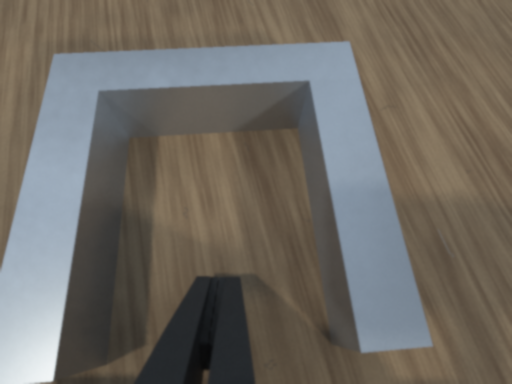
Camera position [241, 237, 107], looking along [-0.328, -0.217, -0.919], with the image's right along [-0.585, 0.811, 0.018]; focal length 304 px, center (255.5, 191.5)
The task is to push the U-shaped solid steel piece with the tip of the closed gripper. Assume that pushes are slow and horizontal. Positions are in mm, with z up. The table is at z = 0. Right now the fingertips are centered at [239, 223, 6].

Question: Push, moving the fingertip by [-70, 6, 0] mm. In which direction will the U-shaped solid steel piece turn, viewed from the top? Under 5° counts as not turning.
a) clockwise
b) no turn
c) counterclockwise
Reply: c

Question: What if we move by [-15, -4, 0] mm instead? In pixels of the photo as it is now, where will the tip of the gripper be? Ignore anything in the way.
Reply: [237, 242]

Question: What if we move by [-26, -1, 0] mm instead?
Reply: [263, 223]

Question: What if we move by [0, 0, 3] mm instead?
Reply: [218, 287]
